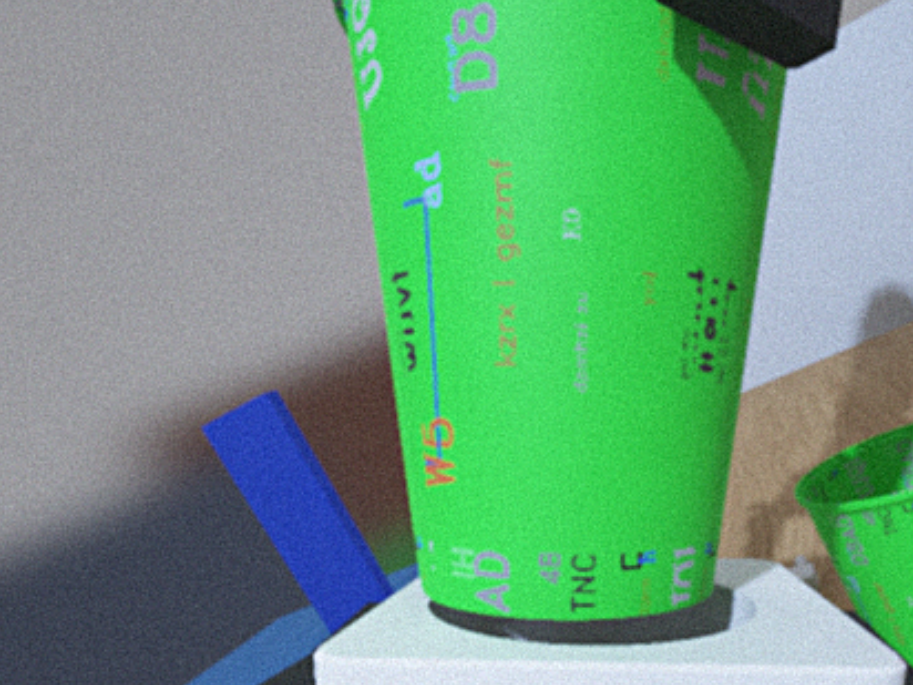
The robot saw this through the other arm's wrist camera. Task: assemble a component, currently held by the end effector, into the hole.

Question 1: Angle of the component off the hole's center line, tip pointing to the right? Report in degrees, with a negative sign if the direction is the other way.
0
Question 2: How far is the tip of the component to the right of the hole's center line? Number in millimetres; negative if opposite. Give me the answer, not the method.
-4.0
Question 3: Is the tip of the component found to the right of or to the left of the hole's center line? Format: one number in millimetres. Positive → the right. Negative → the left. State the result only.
-4.0
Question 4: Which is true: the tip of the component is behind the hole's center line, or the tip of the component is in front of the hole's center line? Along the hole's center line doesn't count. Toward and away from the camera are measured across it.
Behind
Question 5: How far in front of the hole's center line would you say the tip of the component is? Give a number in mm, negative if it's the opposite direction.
-5.7
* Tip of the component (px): (569, 582)
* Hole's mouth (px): (593, 598)
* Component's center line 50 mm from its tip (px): (572, 265)
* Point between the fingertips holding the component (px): (574, 134)
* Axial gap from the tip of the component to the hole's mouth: 1.5 mm
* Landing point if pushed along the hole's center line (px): (569, 591)
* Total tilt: 0°
